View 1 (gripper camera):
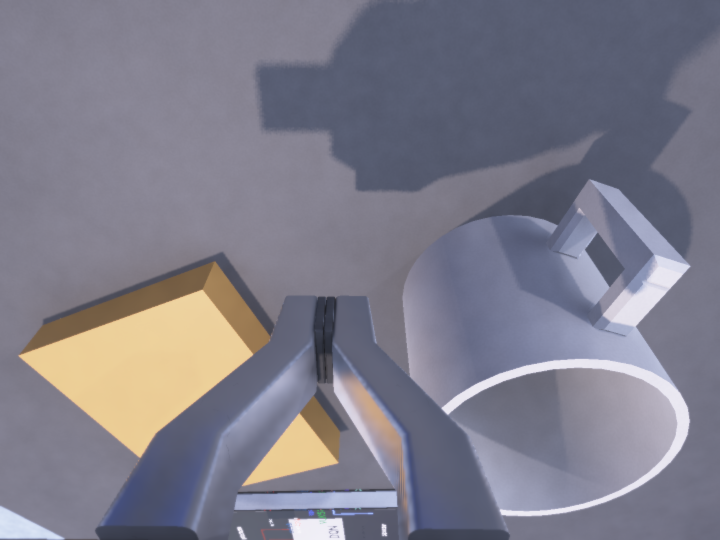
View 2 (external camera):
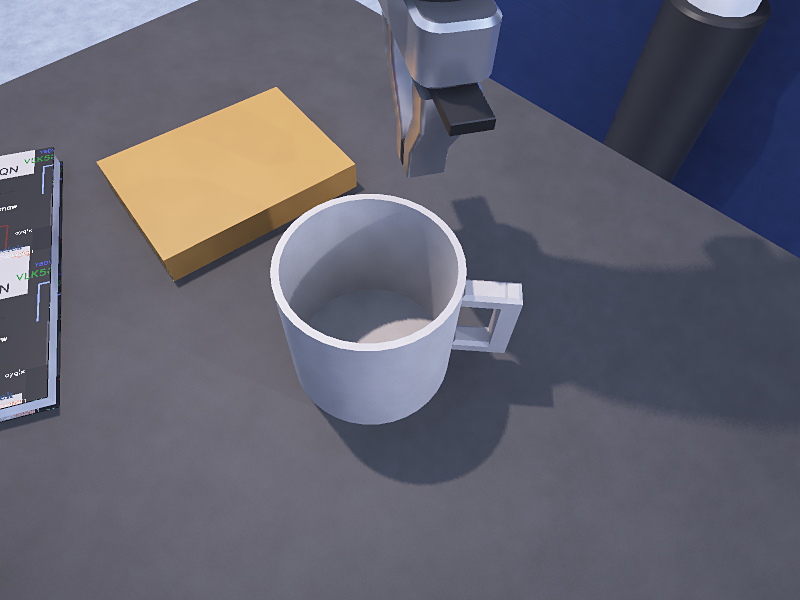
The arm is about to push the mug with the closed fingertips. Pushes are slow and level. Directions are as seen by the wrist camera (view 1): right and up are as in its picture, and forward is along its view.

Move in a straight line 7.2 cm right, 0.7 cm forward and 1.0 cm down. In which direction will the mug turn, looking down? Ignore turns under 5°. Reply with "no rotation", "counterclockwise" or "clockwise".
clockwise

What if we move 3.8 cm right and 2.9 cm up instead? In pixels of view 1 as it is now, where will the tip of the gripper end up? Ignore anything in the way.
[454, 225]

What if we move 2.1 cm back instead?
[322, 332]
